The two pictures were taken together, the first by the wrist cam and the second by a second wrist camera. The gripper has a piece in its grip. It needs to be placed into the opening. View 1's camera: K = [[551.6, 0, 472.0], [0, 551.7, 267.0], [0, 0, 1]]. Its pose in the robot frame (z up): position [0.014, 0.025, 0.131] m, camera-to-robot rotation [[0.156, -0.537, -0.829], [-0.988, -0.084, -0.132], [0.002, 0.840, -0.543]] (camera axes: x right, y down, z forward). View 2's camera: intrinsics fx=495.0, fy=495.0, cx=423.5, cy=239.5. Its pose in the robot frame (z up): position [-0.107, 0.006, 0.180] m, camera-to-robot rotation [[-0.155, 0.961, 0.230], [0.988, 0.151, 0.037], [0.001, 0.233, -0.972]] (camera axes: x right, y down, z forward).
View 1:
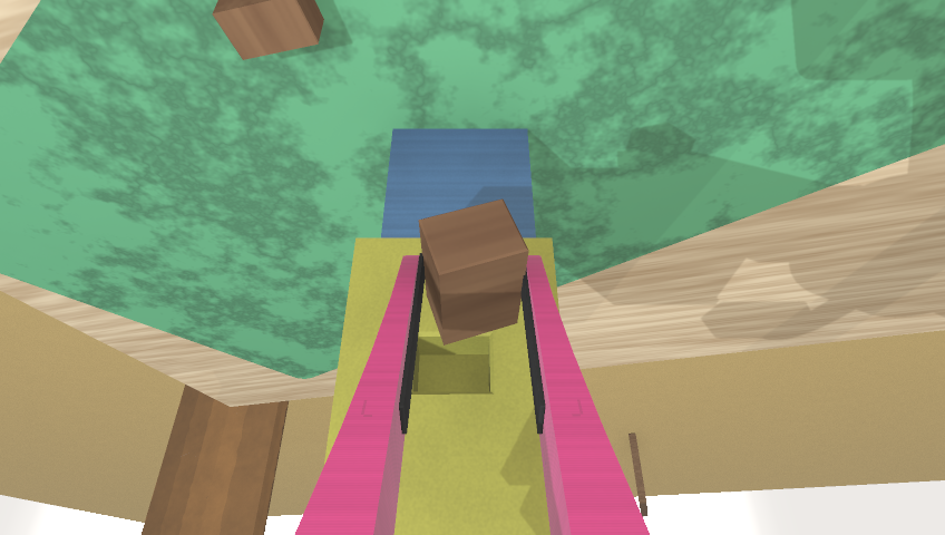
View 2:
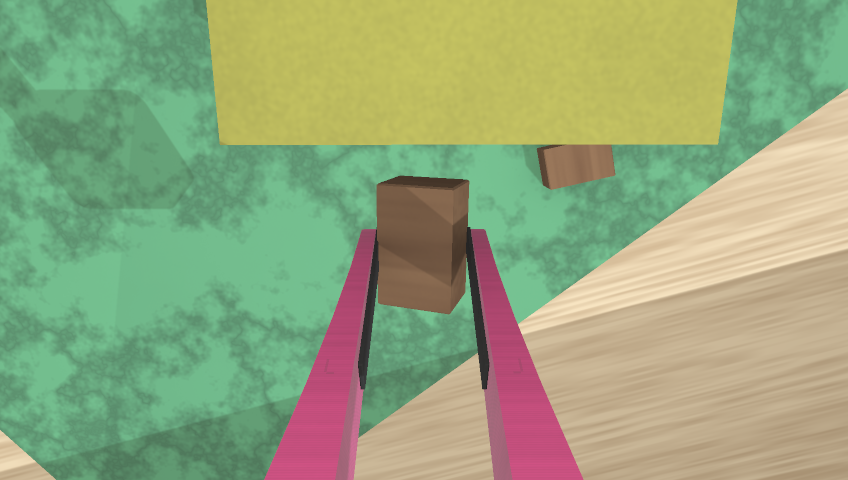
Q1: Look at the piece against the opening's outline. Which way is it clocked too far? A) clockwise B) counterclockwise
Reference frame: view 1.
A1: B
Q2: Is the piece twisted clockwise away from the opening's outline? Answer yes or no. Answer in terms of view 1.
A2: No
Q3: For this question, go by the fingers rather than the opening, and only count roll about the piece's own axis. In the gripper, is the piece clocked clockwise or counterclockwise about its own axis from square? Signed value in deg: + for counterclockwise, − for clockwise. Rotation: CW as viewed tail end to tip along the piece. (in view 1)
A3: 19
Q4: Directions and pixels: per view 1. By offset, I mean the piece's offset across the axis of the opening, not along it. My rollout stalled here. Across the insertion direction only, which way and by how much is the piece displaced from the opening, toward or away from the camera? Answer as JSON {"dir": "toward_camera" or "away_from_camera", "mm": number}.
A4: {"dir": "away_from_camera", "mm": 7.9}
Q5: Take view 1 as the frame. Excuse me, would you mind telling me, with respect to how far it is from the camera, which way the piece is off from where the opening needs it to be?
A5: Too far from the camera
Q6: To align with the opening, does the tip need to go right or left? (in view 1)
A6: left
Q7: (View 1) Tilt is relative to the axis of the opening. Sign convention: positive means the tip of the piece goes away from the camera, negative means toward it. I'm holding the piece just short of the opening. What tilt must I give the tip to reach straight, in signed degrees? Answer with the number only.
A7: 2
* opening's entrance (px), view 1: (452, 361)
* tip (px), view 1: (471, 310)
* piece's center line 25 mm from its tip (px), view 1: (472, 242)
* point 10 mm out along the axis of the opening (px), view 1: (450, 343)
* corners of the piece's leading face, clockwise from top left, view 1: (426, 296), (496, 277), (517, 324), (443, 346)
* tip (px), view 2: (424, 181)
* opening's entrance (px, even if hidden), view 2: (446, 133)
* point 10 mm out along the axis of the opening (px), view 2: (446, 183)
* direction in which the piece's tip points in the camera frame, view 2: [0.01, -0.96, -0.27]
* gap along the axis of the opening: 10.4 mm
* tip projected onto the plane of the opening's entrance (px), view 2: (424, 132)
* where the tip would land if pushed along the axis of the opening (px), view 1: (471, 330)
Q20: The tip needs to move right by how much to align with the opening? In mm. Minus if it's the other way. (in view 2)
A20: 4.7
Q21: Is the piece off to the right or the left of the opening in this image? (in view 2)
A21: The left
